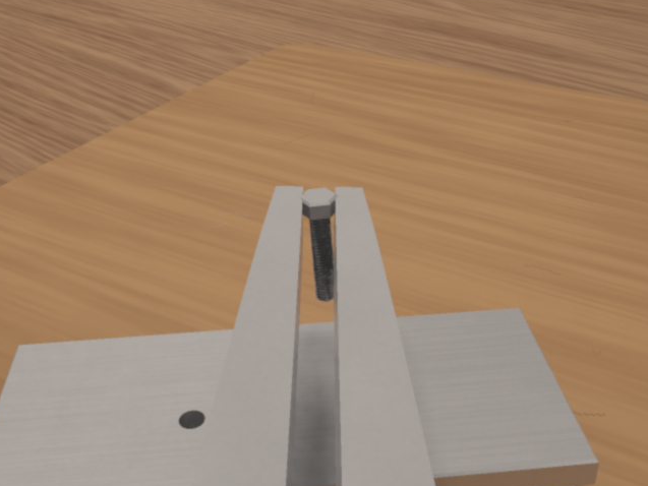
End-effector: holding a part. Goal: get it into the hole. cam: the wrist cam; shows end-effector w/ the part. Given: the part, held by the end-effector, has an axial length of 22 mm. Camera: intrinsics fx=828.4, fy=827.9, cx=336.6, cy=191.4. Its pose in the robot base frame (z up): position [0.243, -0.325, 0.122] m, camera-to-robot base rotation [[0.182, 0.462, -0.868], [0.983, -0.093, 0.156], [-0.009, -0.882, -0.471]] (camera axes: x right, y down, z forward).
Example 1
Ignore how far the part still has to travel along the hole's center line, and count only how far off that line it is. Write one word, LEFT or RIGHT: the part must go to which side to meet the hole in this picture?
LEFT
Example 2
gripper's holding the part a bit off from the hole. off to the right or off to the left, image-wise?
to the right
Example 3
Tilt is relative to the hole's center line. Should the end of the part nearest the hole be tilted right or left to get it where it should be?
left
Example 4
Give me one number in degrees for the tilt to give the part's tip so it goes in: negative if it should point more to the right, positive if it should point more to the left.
+3°
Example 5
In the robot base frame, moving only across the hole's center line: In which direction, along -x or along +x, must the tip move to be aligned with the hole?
+x
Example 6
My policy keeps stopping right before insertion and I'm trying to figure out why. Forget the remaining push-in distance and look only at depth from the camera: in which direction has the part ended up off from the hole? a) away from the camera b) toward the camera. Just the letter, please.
a
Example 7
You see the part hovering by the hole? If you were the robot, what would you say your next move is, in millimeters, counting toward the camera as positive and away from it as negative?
+17.9 mm
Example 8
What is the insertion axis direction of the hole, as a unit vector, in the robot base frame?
[0.00, 0.00, -1.00]
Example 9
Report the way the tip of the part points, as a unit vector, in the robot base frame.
[0.01, 0.05, -1.00]
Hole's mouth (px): (191, 419)
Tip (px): (325, 296)
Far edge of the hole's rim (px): (192, 410)
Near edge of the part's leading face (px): (327, 302)
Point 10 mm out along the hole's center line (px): (186, 375)
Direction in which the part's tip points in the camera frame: [0.06, 0.88, 0.47]
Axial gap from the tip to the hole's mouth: 11.3 mm
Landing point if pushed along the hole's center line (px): (326, 343)
